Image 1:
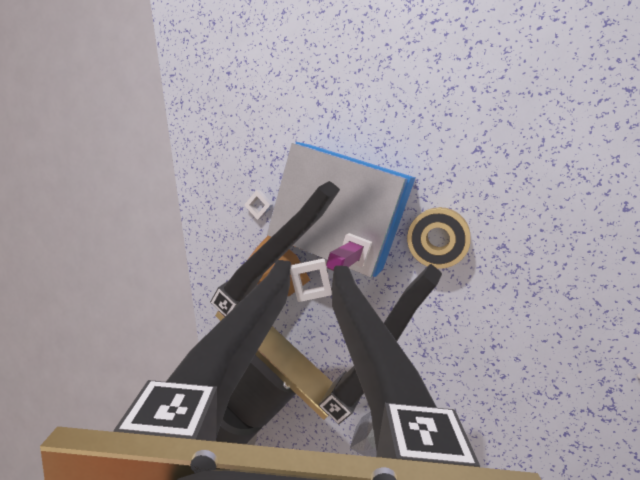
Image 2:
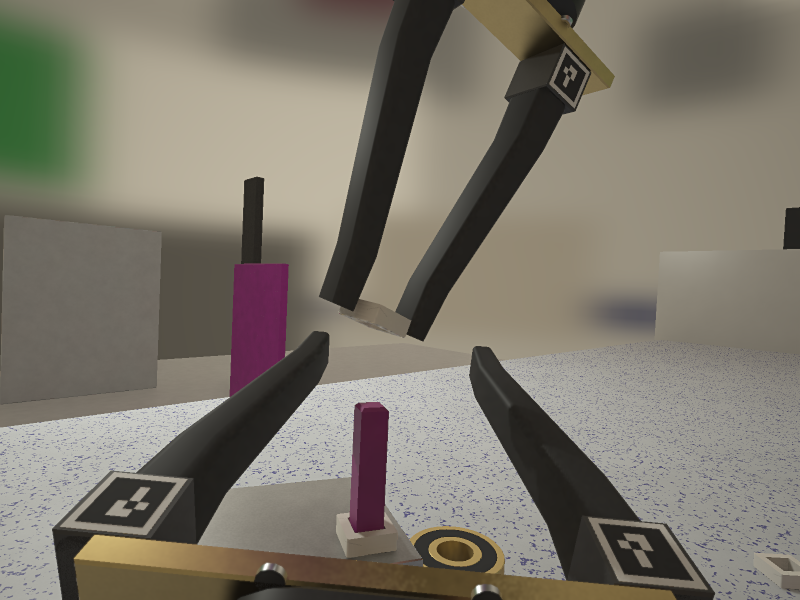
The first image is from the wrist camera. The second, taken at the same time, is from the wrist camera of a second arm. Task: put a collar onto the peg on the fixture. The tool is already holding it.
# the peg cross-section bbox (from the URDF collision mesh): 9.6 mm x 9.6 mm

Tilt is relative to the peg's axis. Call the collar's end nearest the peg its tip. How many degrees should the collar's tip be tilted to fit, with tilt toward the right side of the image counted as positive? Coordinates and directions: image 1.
20.2°

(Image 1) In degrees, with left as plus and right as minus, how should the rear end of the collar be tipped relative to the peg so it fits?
+20.2°

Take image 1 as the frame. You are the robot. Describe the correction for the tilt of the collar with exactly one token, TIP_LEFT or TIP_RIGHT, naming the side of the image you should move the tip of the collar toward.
TIP_RIGHT

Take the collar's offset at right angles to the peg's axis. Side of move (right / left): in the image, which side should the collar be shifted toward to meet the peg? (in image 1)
Right

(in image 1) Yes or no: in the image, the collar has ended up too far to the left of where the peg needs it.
Yes

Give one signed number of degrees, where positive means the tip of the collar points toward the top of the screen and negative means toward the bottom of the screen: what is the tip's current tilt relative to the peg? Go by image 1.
2.6

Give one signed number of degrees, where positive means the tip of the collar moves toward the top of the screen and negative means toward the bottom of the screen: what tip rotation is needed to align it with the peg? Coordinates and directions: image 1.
-2.6

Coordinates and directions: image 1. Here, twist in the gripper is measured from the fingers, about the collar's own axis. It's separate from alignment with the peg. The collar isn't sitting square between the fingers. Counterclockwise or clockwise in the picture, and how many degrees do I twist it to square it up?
Clockwise, 17.9°

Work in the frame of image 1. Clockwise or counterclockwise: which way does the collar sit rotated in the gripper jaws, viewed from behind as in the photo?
Counterclockwise

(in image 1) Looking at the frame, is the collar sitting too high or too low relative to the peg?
Too low

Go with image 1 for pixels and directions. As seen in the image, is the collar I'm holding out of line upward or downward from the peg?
downward

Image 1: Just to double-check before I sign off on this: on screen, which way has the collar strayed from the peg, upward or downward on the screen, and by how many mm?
Downward, 2.2 mm

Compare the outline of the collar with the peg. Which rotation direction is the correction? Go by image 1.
Clockwise
